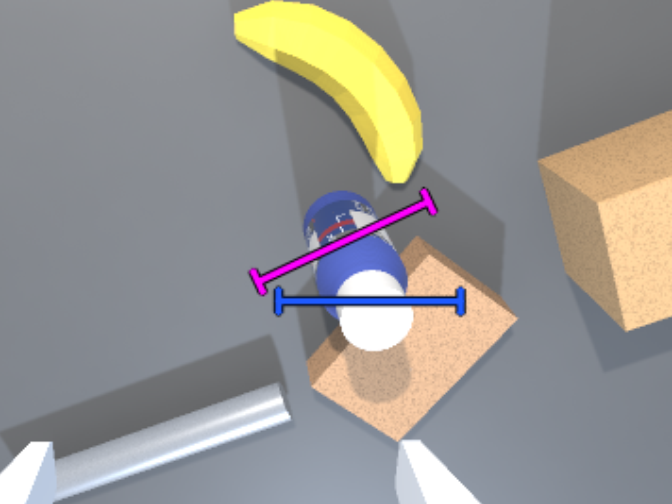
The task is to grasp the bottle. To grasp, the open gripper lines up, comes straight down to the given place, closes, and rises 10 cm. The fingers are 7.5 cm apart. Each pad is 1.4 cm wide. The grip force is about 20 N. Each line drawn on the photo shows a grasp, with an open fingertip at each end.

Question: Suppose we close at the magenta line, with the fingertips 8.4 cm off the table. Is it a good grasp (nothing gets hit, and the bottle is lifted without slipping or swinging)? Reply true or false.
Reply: false
